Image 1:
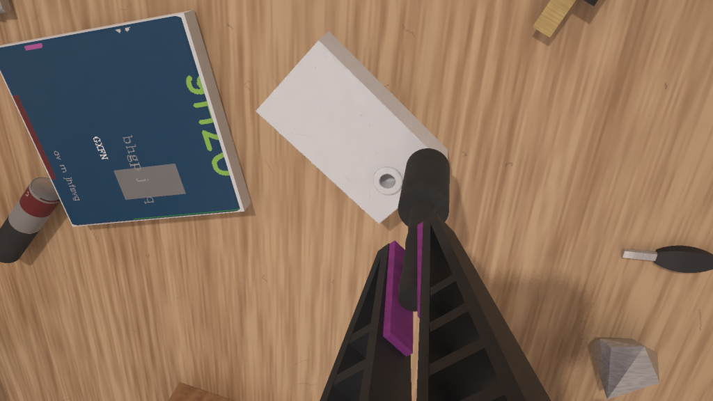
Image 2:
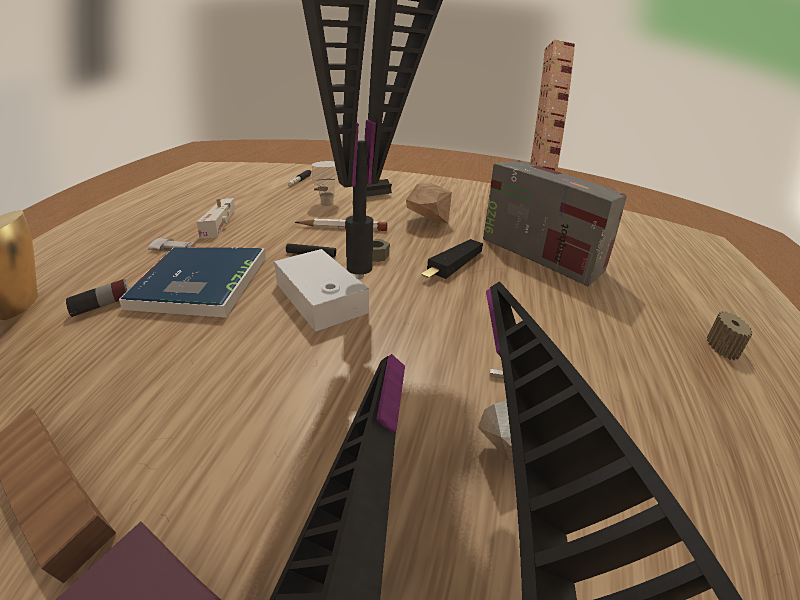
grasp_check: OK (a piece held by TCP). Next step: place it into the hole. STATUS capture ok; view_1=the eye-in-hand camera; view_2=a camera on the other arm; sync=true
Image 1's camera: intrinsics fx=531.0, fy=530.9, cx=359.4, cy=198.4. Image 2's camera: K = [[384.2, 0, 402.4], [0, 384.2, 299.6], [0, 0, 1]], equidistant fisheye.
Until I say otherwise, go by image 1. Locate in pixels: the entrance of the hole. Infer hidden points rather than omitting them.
(387, 181)

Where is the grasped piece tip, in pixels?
(428, 161)

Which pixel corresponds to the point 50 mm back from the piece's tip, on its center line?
(420, 233)

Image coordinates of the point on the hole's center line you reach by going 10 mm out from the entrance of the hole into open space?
(384, 193)

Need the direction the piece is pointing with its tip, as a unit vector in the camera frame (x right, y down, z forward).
[0.16, -0.45, 0.88]

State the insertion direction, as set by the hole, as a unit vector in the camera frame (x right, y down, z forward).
[0.16, -0.45, 0.88]

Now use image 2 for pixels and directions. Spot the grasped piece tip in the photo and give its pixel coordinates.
(359, 277)

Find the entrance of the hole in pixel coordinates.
(330, 286)

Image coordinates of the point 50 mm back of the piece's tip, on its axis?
(359, 195)

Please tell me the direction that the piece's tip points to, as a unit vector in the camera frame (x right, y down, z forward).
[-0.05, 0.84, 0.53]

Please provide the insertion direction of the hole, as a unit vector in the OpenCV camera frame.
[-0.05, 0.84, 0.53]

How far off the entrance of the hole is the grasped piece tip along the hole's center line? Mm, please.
2.3 mm

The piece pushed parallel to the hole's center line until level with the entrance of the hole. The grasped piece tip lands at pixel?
(359, 281)

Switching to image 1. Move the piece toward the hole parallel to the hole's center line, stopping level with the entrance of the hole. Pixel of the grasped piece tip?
(428, 159)

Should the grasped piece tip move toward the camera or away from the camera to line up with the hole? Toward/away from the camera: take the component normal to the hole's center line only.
away

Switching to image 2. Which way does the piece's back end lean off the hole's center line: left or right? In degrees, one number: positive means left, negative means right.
0.0
